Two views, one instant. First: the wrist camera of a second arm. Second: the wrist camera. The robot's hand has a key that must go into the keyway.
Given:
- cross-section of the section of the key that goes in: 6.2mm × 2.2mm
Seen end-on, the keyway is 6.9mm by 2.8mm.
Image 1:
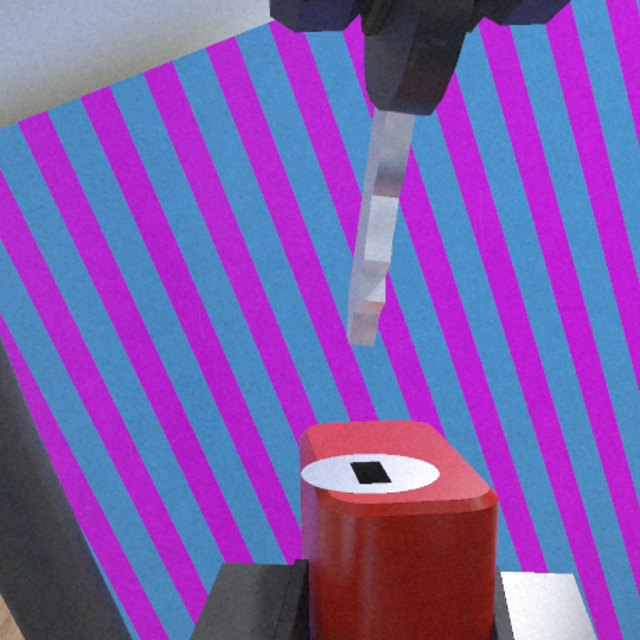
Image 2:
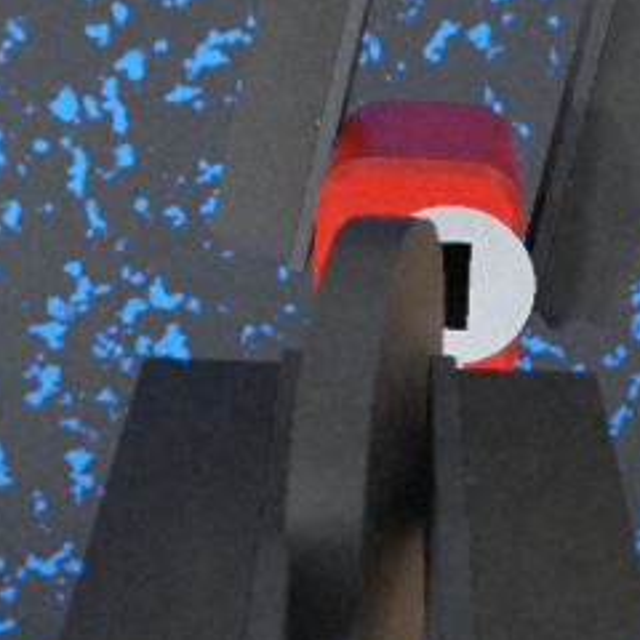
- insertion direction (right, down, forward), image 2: [0.09, -0.26, 0.96]
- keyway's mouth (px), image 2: [450, 285]
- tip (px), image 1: [360, 341]
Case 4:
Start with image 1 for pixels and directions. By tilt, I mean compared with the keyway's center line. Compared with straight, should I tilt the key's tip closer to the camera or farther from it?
Closer to the camera.
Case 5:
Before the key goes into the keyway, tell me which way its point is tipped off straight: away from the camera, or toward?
Away
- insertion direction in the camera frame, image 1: [0.00, 0.95, 0.32]
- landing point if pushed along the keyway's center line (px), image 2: [453, 329]
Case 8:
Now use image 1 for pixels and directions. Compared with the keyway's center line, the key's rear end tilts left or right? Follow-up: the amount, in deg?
8.3° right
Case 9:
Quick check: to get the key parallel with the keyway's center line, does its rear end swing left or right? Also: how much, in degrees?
8.3° left
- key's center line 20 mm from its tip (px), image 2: [409, 438]
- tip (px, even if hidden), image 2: [451, 386]
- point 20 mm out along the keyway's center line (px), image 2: [445, 389]
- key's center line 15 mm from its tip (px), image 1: [386, 163]
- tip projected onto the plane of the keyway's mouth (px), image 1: [360, 462]
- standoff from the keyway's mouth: 11.1 mm
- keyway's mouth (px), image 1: [370, 472]
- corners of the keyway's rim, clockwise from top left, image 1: [349, 462], [379, 461], [392, 483], [359, 484]
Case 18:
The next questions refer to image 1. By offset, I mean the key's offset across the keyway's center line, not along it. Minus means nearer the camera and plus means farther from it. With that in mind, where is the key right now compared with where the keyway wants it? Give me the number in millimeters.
+3.3 mm
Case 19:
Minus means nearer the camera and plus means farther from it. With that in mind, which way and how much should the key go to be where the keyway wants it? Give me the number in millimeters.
-3.3 mm
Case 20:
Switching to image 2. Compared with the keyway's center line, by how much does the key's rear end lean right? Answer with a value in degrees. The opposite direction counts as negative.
-6.4
